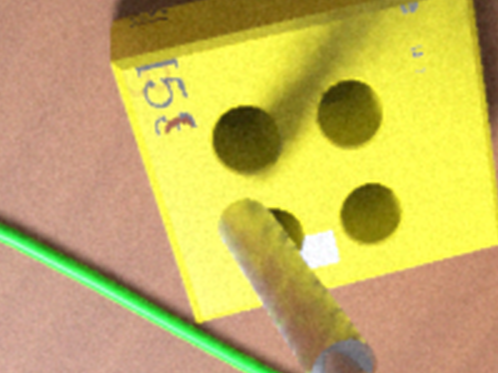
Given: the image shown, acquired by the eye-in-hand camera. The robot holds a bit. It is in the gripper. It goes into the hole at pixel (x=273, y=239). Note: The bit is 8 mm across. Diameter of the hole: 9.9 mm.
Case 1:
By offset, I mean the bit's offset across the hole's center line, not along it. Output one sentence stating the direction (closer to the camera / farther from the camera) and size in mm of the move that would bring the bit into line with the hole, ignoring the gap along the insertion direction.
Move it 7.6 mm farther from the camera.

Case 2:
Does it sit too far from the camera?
No.

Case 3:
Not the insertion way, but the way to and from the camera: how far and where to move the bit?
7.6 mm farther from the camera

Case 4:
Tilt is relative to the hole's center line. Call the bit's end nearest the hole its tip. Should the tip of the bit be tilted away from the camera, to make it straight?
Yes

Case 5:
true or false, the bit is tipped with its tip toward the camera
true

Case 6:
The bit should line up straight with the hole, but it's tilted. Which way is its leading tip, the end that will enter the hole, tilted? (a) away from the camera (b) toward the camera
b

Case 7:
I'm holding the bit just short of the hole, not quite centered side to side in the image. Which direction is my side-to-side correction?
Rightward.

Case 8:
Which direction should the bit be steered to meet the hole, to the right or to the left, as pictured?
It should be steered to the right.

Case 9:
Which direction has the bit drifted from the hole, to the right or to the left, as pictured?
It has drifted to the left.

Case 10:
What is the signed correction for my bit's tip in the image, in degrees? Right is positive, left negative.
9°

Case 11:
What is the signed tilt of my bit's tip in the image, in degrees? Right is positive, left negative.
-9°

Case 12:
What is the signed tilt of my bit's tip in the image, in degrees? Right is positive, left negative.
-9°
